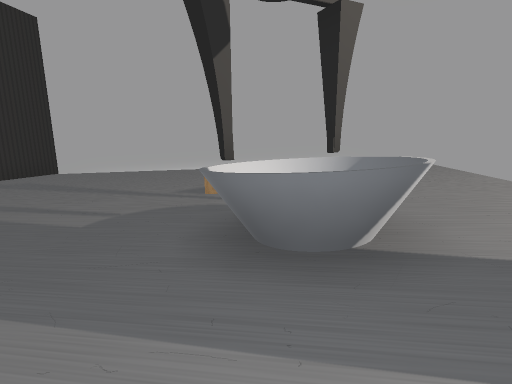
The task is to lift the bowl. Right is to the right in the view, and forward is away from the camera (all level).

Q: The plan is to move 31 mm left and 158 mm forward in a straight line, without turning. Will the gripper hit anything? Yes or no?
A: No
